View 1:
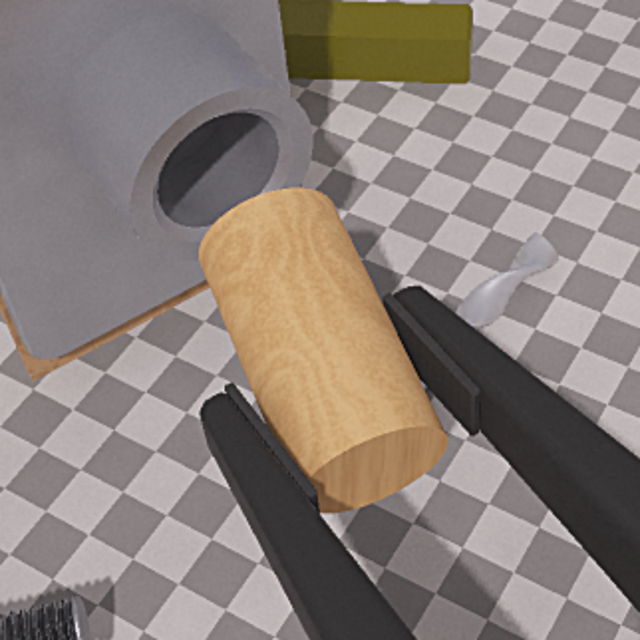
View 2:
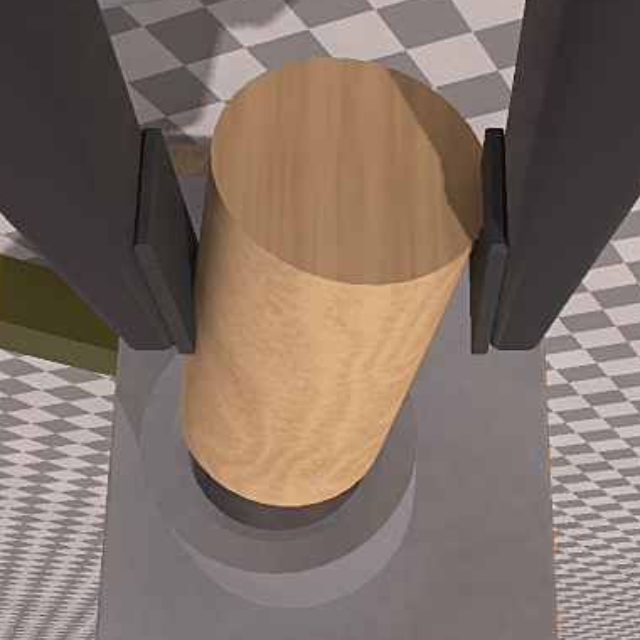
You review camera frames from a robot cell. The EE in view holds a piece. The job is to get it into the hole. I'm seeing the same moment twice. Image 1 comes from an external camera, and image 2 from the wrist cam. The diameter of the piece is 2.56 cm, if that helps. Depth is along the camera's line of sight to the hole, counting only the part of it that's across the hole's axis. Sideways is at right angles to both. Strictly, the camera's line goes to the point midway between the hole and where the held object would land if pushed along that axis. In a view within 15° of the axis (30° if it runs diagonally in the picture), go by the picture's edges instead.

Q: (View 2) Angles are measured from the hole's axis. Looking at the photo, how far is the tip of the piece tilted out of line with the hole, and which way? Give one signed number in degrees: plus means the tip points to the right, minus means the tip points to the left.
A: -14°
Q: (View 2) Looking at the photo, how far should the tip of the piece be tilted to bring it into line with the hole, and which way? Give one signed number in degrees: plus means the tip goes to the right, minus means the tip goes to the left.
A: 14°
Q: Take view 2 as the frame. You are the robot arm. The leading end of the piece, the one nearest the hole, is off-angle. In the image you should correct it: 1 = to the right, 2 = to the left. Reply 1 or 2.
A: 1
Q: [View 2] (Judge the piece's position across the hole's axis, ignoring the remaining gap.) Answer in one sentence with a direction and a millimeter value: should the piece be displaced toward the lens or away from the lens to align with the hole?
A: It should be displaced 4 mm away from the lens.
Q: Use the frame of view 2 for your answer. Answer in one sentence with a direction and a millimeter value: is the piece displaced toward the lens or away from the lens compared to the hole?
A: It is displaced 4 mm toward the lens.
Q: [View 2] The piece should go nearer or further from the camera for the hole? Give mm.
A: Further, 4 mm.
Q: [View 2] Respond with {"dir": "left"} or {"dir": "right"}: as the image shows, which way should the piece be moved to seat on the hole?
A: {"dir": "left"}
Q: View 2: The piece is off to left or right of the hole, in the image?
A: Right
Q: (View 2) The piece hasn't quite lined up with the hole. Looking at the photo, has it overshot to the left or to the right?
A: It has overshot to the right.
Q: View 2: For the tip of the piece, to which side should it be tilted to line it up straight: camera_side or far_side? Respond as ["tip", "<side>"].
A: ["tip", "far_side"]
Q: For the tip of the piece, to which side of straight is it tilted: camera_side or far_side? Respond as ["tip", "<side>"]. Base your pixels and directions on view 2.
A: ["tip", "camera_side"]
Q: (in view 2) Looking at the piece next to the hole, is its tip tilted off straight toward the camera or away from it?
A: Its tip is tilted off toward the camera.
